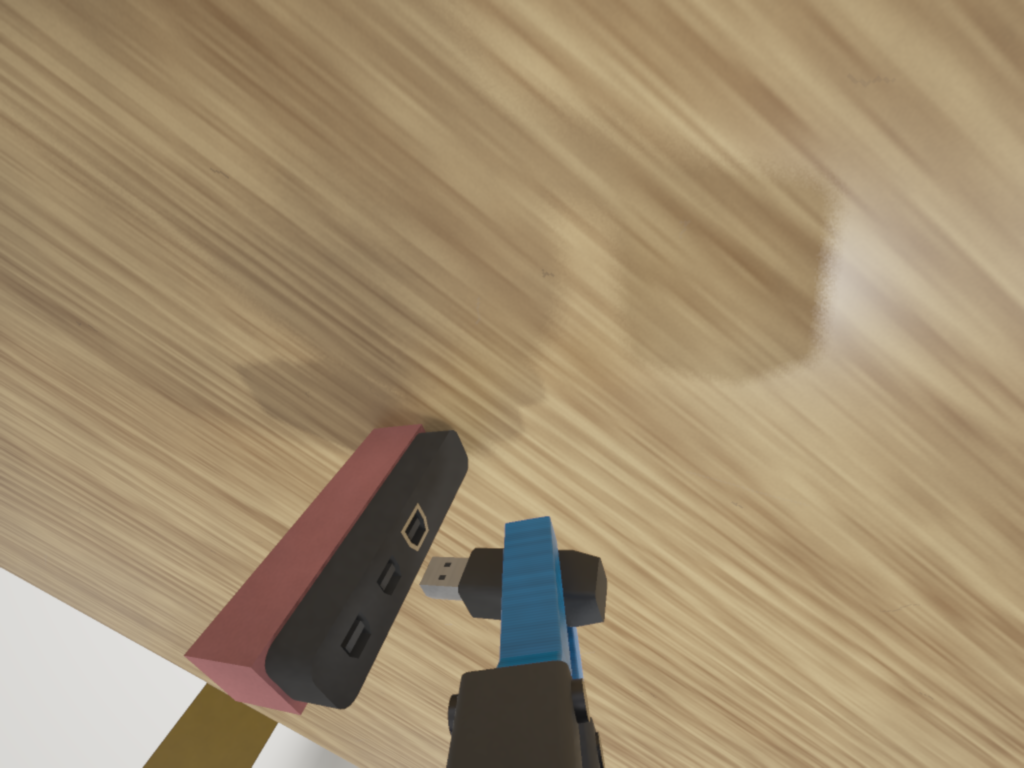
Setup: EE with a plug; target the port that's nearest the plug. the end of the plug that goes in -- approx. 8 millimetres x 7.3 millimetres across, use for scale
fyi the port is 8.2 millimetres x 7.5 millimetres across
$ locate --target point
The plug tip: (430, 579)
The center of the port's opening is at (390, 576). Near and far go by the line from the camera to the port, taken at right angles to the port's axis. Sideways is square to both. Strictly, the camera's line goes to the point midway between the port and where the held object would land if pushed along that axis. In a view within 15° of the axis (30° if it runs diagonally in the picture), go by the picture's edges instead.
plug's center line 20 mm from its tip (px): (502, 583)
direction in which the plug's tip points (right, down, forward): [-0.92, 0.12, 0.37]
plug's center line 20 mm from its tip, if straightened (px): (502, 583)
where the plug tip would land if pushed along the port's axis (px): (390, 577)
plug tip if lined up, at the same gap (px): (430, 579)

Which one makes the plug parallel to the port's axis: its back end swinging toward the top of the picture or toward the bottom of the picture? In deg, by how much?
0 degrees
